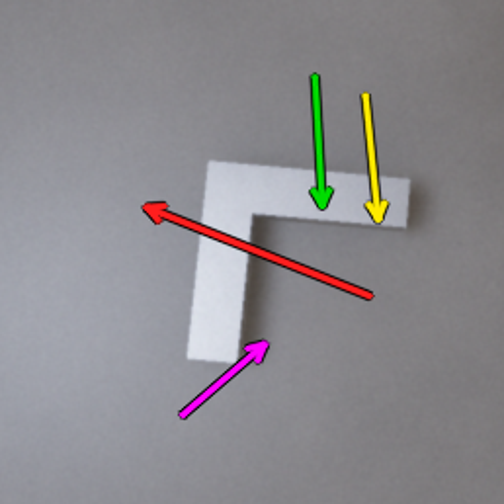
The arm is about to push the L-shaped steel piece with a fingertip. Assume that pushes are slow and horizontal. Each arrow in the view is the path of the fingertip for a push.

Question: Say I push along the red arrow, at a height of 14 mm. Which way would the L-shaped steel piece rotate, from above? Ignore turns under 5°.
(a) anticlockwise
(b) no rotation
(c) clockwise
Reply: c
